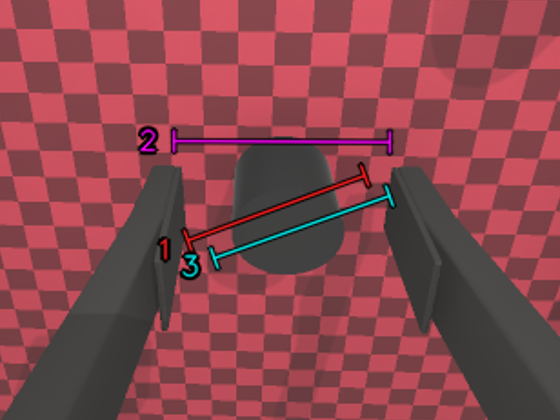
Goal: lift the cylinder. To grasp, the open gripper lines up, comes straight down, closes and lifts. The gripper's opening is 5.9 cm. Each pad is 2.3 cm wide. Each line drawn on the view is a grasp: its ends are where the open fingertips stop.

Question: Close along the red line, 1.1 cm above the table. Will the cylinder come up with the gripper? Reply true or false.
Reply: true
